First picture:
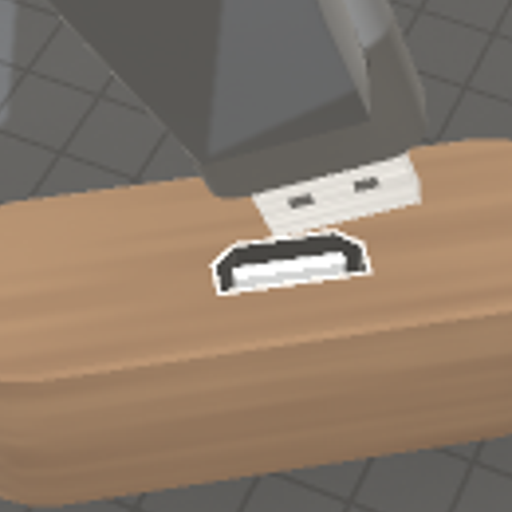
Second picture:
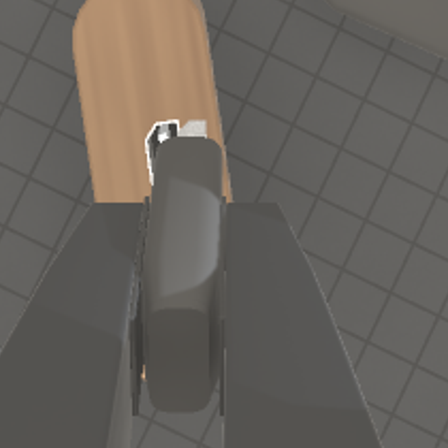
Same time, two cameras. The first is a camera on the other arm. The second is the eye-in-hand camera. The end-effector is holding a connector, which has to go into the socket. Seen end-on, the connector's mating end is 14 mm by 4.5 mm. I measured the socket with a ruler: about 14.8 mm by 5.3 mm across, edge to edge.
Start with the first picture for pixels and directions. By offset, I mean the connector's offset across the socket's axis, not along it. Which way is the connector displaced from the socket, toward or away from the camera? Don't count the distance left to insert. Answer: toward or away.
toward

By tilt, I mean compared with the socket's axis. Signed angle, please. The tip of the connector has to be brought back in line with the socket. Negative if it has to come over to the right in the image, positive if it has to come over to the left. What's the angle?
20°

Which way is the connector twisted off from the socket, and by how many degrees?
Clockwise, 8°

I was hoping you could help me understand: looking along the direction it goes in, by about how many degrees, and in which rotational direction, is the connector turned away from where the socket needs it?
8° clockwise

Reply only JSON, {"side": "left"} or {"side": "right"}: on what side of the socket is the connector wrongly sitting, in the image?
{"side": "right"}

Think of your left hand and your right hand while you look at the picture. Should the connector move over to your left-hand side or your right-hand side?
It should move over to the left-hand side.
